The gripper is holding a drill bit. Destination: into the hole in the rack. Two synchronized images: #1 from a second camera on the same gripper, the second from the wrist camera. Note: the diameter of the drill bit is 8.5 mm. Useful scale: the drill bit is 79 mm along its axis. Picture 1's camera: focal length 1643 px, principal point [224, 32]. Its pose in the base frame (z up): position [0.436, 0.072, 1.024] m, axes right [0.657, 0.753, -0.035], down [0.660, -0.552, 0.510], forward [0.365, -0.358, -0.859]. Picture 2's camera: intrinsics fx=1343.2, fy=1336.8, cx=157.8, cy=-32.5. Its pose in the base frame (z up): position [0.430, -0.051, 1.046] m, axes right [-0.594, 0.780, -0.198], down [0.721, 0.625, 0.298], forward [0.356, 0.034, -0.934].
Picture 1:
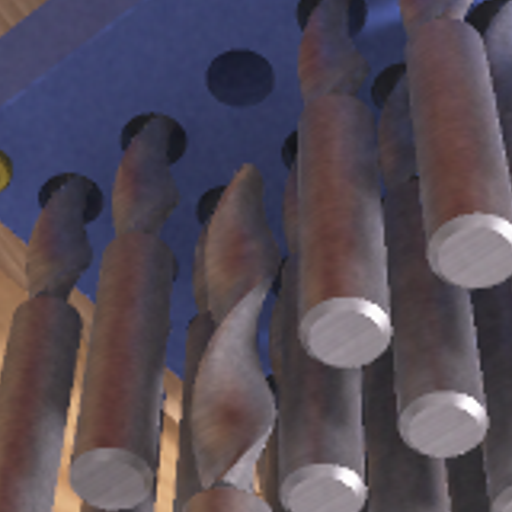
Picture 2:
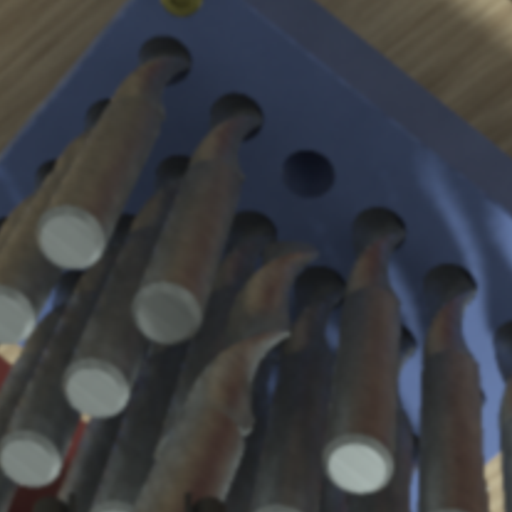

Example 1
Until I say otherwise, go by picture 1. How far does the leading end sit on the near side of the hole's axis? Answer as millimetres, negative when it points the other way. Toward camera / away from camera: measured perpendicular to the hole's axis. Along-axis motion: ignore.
-0.5
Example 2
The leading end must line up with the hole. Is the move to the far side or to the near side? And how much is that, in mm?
0.5 mm to the near side
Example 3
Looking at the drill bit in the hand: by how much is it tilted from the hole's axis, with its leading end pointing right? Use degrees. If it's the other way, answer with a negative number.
0.8
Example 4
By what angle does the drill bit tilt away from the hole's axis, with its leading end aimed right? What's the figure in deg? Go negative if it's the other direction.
0.8
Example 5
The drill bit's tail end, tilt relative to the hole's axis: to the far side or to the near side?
Far side
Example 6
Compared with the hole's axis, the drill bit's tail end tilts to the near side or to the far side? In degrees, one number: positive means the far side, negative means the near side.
6.3
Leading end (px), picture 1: [247, 190]
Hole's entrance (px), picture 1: [240, 78]
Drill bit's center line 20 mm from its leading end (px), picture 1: [239, 320]
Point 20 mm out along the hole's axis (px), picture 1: [235, 171]
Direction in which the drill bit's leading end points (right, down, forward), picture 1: [0.05, -0.60, 0.80]
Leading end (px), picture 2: [290, 252]
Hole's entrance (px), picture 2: [307, 174]
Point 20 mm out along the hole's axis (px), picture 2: [295, 233]
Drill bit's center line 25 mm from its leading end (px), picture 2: [249, 346]
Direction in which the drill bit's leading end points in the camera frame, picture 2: [0.30, -0.29, 0.91]
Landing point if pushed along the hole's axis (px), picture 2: [305, 182]
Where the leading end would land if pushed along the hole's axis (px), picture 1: [251, 82]
